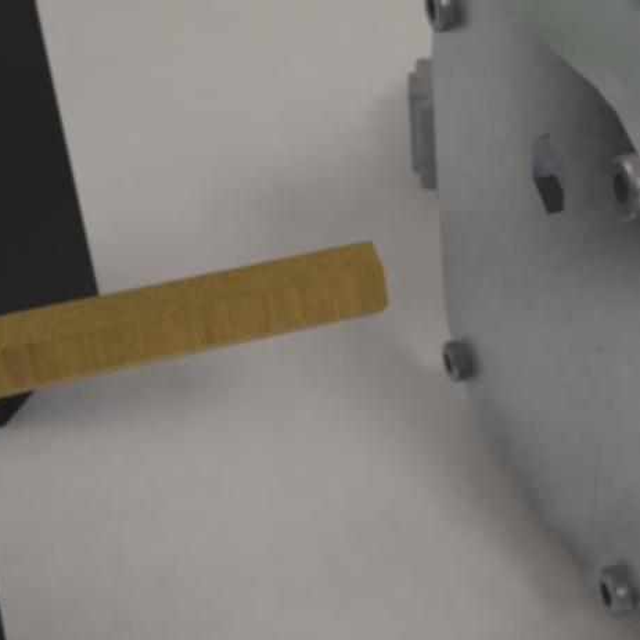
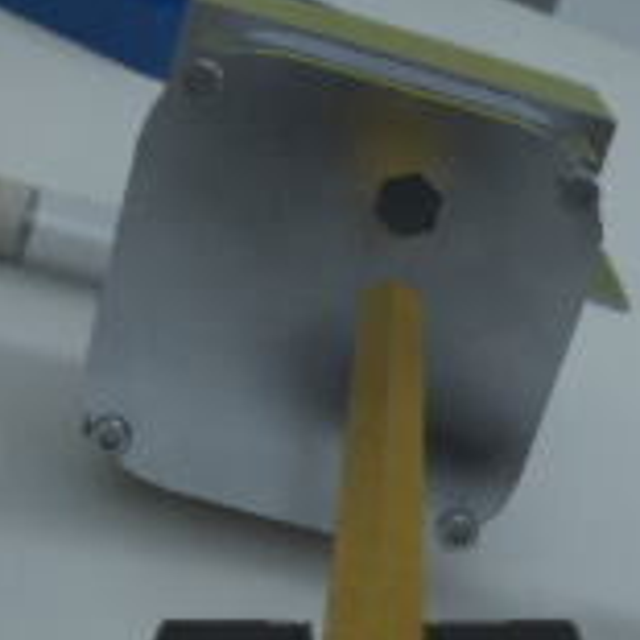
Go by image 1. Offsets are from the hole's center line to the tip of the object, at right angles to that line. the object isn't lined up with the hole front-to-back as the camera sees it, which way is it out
back, away from the camera
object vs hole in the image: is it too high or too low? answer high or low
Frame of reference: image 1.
low
